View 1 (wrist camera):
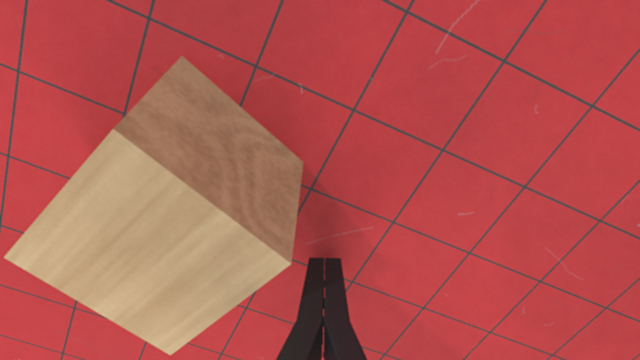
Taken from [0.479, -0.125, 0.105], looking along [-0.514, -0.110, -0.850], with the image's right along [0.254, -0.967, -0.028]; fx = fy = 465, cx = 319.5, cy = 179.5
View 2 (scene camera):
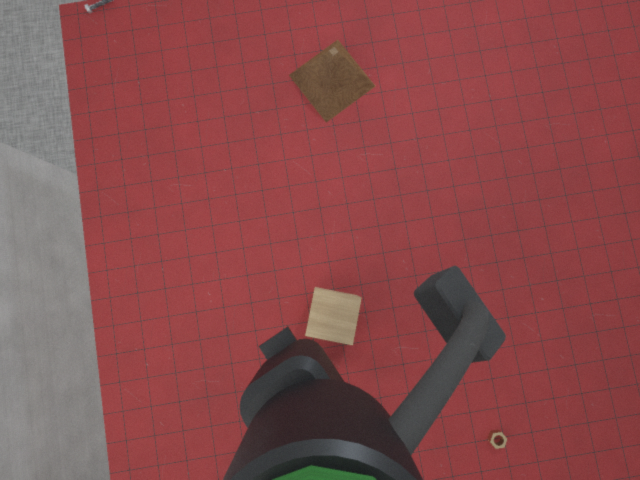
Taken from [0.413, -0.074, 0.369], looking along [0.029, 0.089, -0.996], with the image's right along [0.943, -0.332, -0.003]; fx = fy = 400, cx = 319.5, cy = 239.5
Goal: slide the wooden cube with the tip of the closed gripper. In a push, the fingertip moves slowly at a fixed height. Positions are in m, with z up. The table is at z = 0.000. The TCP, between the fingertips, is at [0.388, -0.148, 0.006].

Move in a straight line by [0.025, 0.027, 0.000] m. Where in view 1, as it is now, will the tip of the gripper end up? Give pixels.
[248, 185]

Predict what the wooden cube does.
It slides, and turns counterclockwise by about 15° (seen from above).

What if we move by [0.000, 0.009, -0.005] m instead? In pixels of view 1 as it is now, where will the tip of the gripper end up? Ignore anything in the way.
[295, 259]

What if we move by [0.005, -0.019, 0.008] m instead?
[397, 300]

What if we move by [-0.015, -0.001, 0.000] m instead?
[316, 310]

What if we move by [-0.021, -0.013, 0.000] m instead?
[347, 332]
